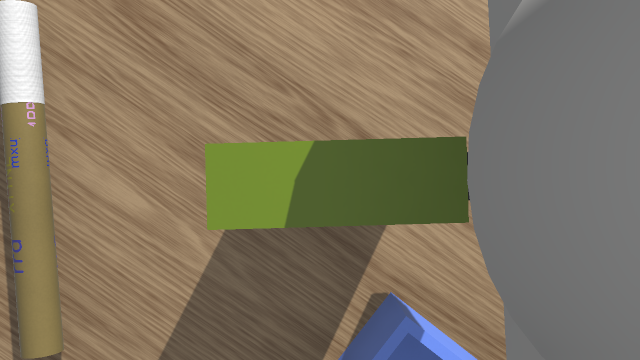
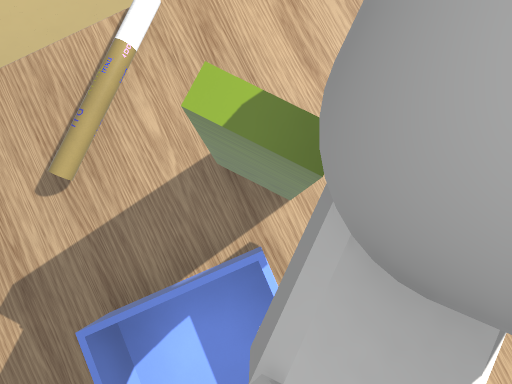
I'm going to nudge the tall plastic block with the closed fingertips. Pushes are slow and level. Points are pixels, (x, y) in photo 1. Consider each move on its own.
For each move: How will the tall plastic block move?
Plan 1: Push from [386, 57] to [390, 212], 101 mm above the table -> It starts to tip over.
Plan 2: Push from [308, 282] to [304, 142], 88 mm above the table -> It starts to tip over.
